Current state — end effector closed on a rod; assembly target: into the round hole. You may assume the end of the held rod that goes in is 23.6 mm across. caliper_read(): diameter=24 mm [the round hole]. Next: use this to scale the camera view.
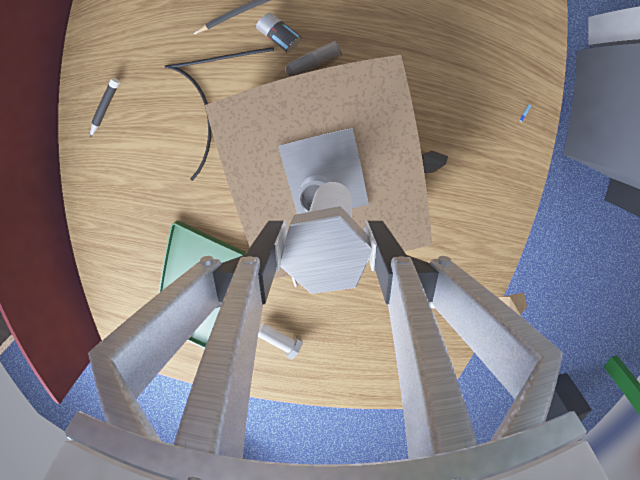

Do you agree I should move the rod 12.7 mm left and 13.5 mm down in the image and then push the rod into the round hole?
No. Swing the rod's tail end 3° right and 4° up in the image, pivoting on its tip. Then make that move, and guide it straight in.

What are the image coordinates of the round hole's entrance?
(316, 199)

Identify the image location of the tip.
(332, 199)

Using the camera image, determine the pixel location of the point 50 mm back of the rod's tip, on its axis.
(327, 236)

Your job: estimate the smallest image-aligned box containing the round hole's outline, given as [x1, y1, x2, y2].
[301, 185, 331, 213]

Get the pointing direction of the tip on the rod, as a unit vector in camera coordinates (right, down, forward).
[0.07, -0.45, 0.89]

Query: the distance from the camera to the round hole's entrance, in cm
23.1 cm

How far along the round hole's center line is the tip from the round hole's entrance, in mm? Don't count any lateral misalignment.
Unclear from this far: about 36 to 60 mm. A closer look would help.

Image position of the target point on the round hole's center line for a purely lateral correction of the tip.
(313, 219)

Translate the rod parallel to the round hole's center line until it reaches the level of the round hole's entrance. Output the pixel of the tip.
(332, 183)
